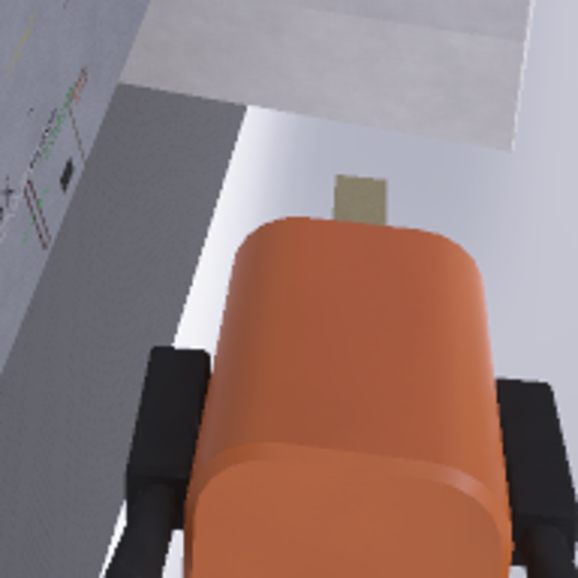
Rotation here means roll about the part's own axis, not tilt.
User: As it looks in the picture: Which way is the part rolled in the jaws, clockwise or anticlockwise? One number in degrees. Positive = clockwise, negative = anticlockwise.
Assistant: 0
